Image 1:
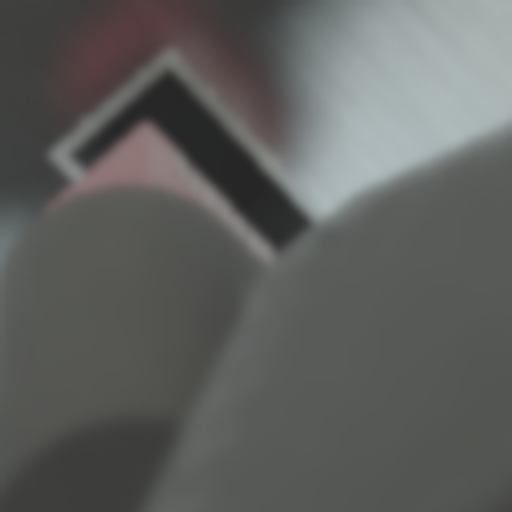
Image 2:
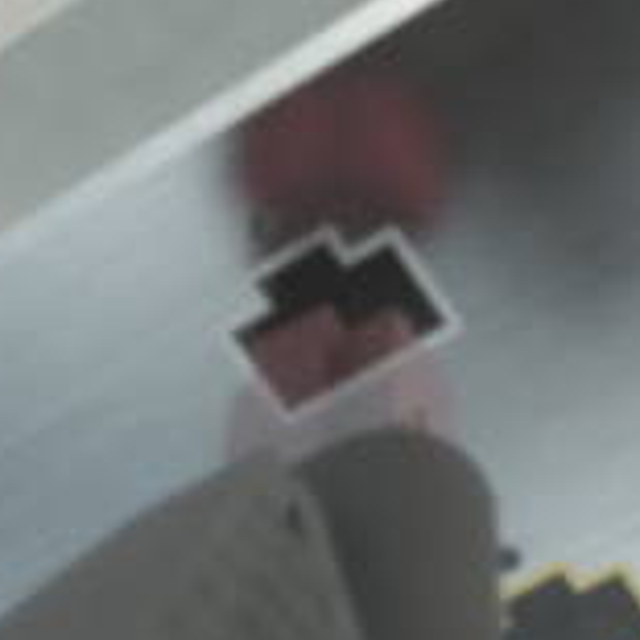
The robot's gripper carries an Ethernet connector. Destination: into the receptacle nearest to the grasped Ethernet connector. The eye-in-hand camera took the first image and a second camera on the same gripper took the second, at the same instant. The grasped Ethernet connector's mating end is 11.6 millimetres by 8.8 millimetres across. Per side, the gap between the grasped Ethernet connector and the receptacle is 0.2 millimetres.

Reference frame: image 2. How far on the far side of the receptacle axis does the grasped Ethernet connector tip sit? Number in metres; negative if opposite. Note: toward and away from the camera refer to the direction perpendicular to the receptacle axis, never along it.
-0.0010

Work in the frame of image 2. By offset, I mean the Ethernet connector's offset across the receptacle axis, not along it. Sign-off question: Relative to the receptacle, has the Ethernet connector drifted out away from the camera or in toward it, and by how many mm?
In toward the camera, 1.0 mm

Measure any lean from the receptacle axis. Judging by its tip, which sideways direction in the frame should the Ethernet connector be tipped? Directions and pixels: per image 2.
Left

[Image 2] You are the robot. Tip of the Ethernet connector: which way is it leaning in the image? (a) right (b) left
a
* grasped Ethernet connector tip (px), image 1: (176, 249)
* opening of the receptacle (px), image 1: (197, 194)
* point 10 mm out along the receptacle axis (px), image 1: (199, 254)
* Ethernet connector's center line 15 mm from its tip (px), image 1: (186, 367)
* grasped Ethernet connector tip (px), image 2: (341, 389)
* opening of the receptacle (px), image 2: (338, 328)
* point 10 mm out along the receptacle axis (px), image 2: (339, 413)
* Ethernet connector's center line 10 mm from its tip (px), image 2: (338, 486)
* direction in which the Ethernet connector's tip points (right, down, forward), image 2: [0.02, -0.64, 0.77]
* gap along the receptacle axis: 0.0090 m
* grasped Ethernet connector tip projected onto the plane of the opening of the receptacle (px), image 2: (340, 313)
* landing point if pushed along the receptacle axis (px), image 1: (176, 194)
